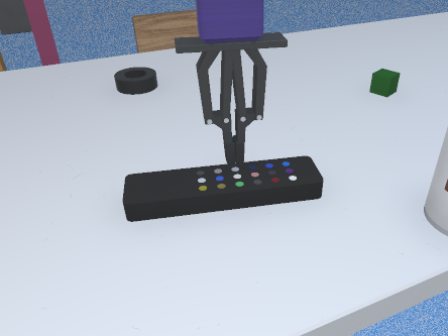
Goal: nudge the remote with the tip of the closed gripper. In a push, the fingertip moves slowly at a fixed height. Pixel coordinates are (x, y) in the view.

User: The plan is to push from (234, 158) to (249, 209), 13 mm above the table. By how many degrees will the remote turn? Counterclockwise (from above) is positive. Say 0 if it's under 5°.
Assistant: -42
